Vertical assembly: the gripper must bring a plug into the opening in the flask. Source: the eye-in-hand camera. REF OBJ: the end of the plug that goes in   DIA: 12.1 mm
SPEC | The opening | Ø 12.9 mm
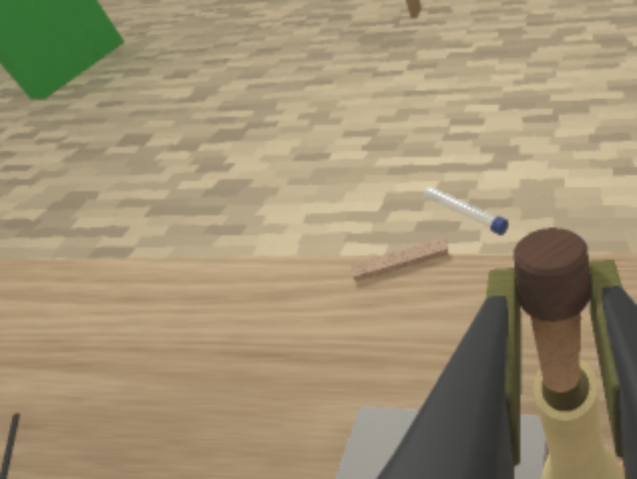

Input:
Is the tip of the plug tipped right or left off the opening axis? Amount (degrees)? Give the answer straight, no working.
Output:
4.0° left
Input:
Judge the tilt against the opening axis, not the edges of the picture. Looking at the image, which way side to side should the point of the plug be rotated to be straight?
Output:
Right
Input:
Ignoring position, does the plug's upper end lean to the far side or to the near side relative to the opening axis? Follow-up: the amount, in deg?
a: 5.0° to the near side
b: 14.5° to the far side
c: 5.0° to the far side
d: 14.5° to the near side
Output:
b
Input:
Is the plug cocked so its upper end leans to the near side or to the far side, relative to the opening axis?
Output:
Far side
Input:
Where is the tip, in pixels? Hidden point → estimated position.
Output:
(560, 375)
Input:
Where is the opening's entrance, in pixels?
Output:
(565, 386)
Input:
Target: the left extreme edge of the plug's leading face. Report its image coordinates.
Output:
(542, 378)
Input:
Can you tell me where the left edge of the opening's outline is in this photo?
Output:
(541, 390)
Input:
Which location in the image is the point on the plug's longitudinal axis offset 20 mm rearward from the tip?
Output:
(555, 314)
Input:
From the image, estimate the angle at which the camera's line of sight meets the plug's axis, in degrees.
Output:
41.2
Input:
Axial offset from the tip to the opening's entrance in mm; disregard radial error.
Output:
9 mm
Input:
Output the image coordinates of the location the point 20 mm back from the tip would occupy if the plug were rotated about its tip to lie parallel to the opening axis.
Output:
(553, 333)
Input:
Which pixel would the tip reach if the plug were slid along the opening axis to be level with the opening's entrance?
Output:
(563, 392)
